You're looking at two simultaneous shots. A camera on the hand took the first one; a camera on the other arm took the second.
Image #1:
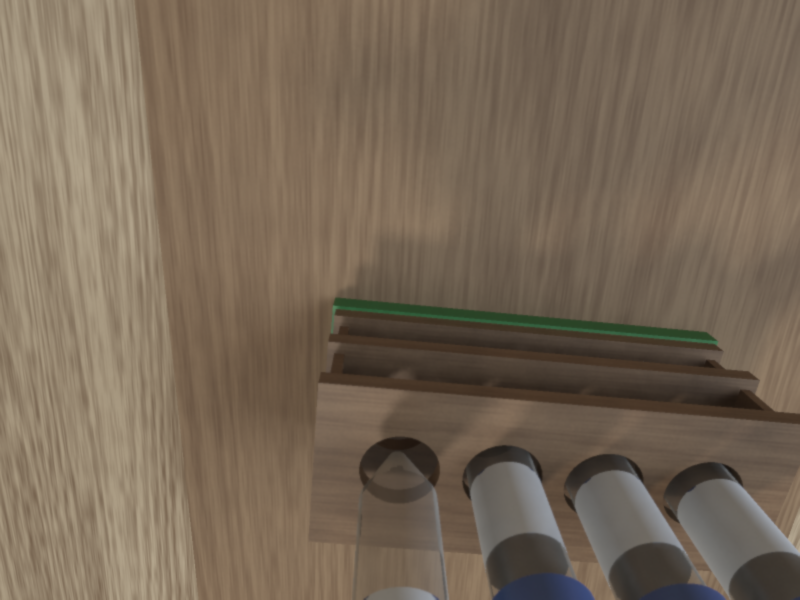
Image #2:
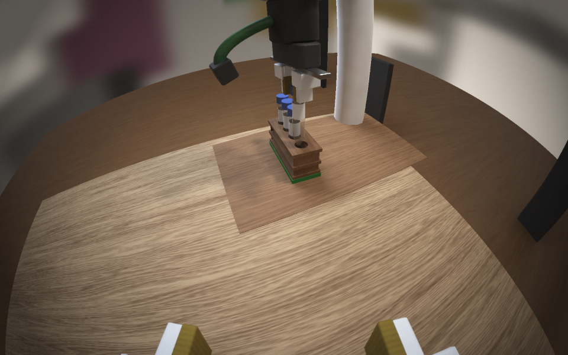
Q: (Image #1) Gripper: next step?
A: Shift the held vial 5 mm away from the viewer. Then push it straight in.
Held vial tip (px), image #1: (397, 458)
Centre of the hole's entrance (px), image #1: (399, 470)
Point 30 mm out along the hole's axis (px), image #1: (401, 558)
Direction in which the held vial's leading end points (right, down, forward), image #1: [-0.01, -0.36, 0.93]
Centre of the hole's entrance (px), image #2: (301, 144)
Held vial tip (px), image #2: (298, 144)
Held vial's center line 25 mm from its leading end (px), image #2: (298, 131)
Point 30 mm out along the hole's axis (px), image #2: (301, 128)
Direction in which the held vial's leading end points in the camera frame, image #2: [0.04, 0.74, 0.67]
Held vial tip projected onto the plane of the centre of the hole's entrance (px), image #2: (298, 145)
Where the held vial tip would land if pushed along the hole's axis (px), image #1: (397, 455)
